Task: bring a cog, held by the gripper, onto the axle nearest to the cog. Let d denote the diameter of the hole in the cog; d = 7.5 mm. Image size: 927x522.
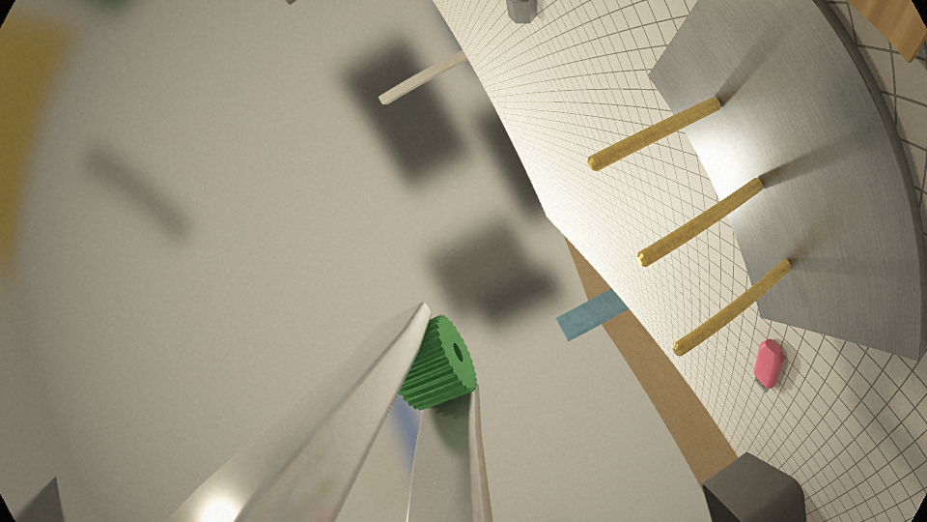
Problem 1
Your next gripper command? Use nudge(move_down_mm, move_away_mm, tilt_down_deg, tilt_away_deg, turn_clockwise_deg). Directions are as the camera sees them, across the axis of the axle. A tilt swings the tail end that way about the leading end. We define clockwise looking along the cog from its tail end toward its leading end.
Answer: nudge(0.9, -0.9, 1, 0, 0)
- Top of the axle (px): (639, 261)
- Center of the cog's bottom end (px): (458, 352)
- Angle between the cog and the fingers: 90.2°
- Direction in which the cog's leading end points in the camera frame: [0.88, -0.45, -0.14]
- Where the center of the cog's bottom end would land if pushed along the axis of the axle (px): (637, 259)
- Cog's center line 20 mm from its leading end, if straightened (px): (411, 372)
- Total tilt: 1.0°
